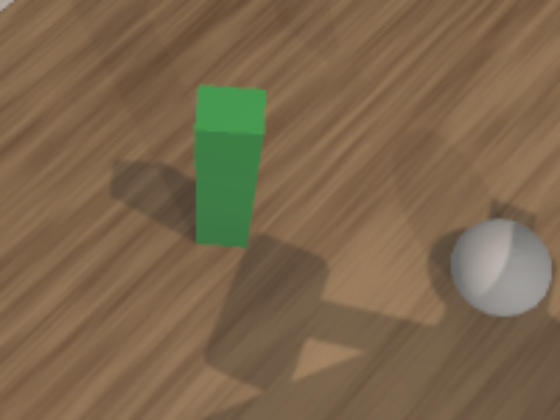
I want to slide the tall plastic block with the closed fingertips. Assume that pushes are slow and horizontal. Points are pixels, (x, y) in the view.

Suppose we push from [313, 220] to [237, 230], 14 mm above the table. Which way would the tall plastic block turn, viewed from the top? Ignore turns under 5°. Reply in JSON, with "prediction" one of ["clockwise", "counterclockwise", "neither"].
{"prediction": "clockwise"}

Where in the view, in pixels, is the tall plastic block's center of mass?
[226, 177]
